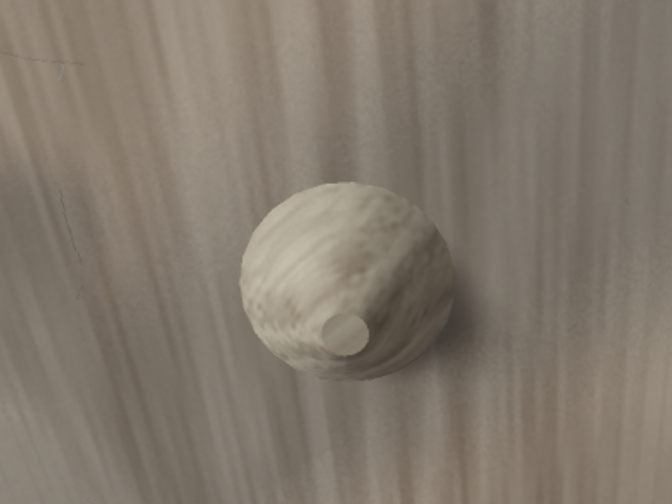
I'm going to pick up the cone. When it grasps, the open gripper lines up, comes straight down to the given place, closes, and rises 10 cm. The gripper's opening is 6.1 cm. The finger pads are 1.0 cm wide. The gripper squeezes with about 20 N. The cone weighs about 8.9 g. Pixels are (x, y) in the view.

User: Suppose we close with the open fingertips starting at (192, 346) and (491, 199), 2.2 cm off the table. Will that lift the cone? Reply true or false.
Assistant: false
